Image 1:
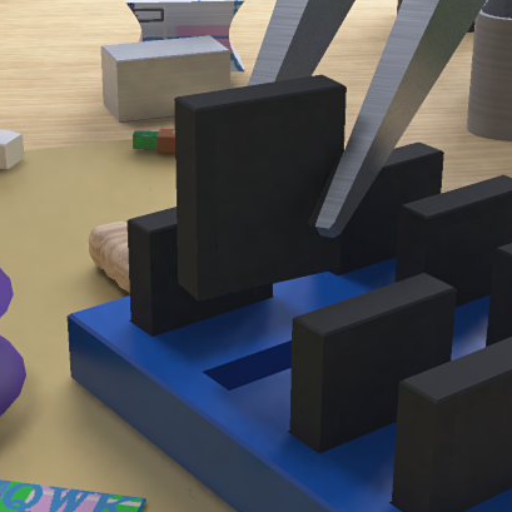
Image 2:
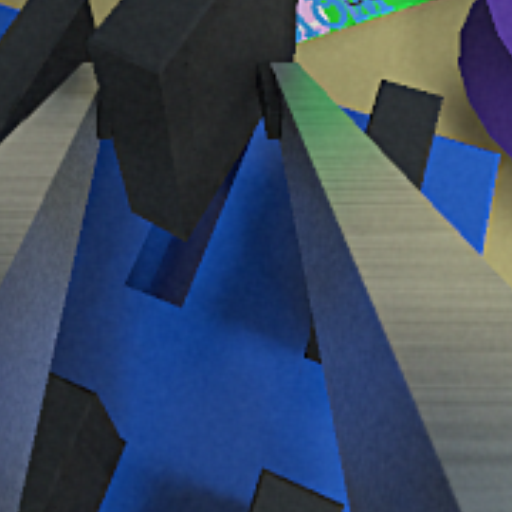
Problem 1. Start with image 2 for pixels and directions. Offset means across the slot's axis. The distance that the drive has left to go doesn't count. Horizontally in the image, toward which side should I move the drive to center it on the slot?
The left.
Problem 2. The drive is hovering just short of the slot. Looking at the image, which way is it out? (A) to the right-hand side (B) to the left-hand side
A
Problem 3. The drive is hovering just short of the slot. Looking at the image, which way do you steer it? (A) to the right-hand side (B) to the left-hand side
B
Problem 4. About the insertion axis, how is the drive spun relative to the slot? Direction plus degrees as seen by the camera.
CW 8°
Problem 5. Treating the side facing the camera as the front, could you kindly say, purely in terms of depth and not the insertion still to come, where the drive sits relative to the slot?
Behind it
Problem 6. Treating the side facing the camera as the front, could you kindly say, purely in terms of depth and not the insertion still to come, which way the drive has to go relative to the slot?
Toward the front
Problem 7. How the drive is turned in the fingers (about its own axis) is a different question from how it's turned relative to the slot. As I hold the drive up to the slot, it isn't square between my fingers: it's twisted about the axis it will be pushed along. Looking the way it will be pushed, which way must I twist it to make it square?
Counterclockwise
